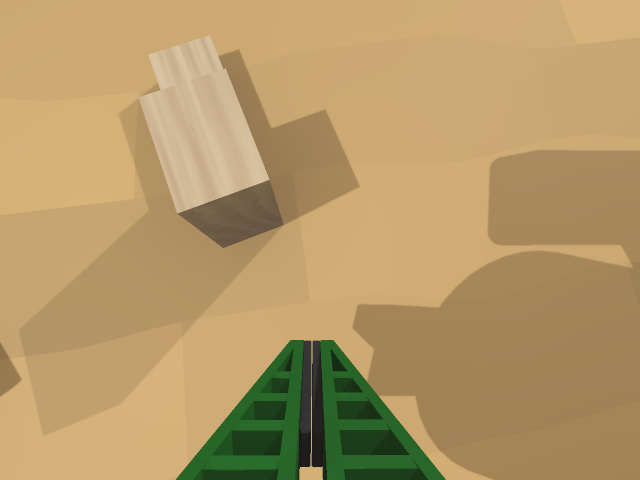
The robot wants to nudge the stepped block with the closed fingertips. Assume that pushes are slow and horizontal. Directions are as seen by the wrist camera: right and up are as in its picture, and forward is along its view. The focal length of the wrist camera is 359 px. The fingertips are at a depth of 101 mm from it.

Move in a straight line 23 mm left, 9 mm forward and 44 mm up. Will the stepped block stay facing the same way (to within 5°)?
Yes.

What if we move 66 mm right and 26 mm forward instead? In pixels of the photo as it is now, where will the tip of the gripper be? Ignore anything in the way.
(500, 330)

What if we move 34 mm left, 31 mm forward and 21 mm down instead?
(220, 385)
